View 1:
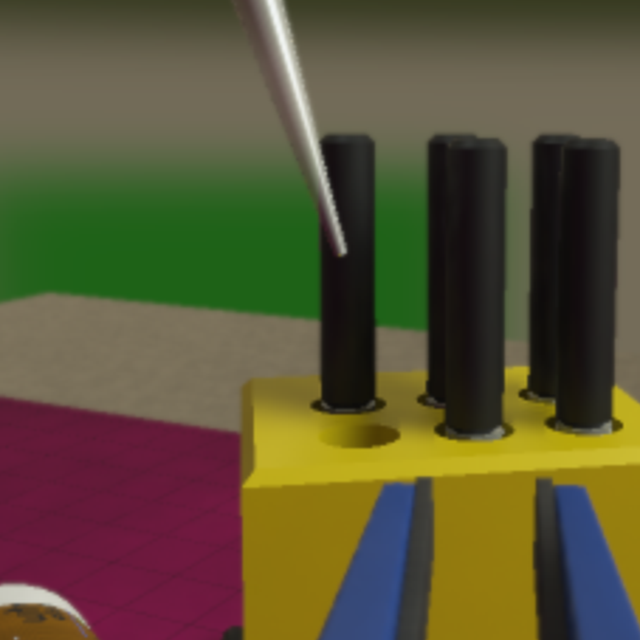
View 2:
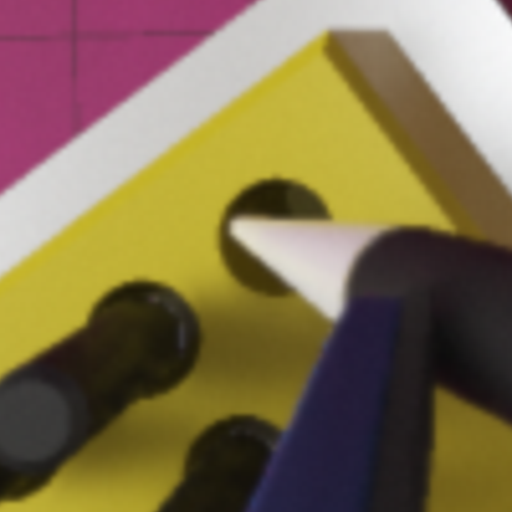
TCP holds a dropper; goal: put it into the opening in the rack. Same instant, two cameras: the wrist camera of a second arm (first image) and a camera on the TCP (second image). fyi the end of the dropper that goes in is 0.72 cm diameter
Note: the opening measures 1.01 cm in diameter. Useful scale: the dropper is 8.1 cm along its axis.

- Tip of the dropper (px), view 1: [341, 255]
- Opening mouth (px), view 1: [359, 435]
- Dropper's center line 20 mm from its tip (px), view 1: [288, 92]
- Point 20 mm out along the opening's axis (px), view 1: [358, 273]
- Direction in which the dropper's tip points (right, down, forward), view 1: [0.31, 0.95, 0.01]
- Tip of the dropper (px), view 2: [241, 227]
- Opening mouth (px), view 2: [276, 237]
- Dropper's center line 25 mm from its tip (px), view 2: [320, 258]
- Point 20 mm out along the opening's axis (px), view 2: [239, 264]
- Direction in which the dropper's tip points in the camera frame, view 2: [-0.35, 0.07, 0.93]
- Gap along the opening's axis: 22.5 mm
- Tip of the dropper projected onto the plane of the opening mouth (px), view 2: [282, 202]
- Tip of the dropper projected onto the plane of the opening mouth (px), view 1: [342, 441]

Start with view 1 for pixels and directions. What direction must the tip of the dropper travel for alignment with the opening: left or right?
Right

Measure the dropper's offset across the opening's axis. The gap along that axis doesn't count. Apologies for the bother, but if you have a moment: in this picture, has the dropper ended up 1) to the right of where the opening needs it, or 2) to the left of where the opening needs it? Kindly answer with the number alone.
2

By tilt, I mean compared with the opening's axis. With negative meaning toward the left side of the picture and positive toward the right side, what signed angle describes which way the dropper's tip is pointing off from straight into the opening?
+18°

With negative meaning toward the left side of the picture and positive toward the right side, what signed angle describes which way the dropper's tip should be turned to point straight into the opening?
-18°

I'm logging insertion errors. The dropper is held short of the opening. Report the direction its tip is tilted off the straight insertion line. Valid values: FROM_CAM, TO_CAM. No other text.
TO_CAM

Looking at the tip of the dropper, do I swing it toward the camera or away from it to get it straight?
Away

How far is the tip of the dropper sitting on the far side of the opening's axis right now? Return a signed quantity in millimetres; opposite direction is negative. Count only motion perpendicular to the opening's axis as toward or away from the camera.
-2.3

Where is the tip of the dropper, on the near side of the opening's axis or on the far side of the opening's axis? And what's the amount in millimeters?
2.3 mm to the near side
